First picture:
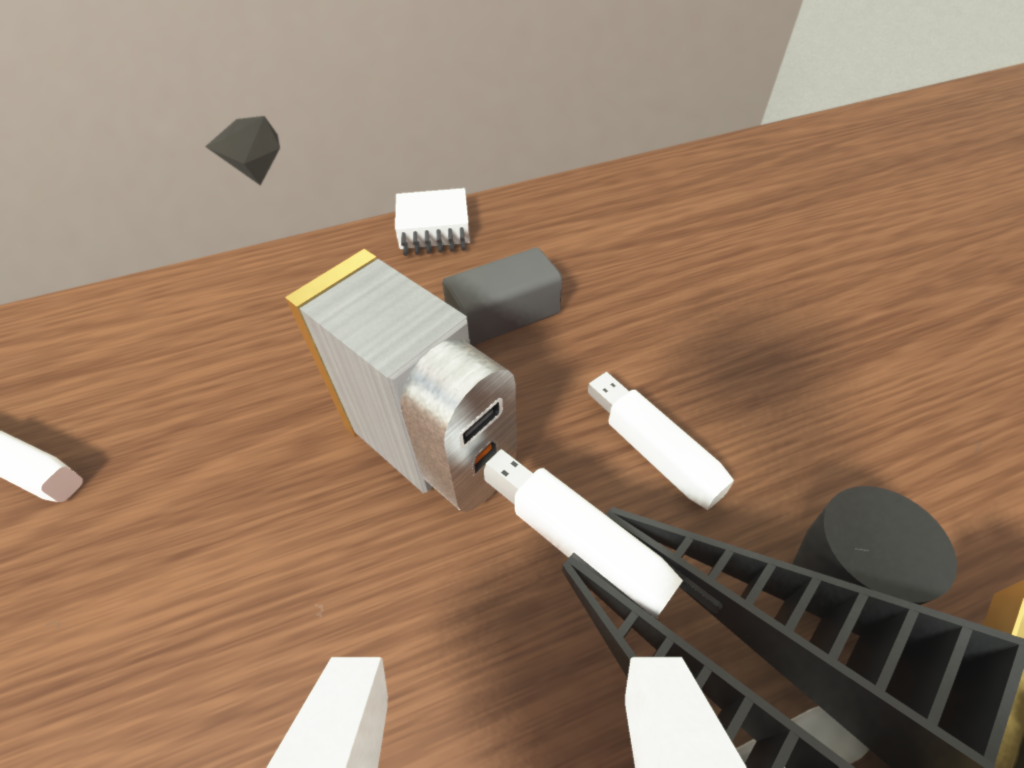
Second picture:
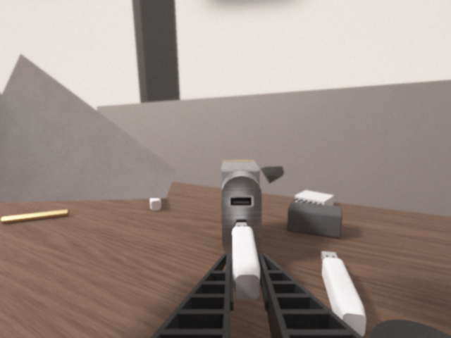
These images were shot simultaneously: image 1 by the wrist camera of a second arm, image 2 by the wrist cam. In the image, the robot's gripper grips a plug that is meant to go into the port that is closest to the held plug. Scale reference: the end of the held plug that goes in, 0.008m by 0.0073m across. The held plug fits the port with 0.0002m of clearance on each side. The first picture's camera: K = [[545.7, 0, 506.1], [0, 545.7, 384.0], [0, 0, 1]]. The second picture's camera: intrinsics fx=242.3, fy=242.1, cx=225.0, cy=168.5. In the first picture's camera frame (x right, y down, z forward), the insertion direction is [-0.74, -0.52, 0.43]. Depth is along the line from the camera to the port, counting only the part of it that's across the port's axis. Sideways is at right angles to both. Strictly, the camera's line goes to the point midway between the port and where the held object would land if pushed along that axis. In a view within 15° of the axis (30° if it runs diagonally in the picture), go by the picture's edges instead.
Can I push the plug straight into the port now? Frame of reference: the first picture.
Yes. It's lined up and straight, so slide it straight in.
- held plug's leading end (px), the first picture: x=493, y=462
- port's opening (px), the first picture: x=485, y=456
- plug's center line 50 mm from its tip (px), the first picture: x=657, y=592
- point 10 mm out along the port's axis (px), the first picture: x=513, y=478
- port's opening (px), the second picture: x=241, y=225
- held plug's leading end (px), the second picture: x=241, y=227
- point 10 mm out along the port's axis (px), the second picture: x=241, y=233
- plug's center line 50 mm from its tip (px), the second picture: x=246, y=282
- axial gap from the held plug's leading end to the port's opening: 3.1 mm
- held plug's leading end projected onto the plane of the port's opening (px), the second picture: x=241, y=225
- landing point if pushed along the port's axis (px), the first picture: x=485, y=456
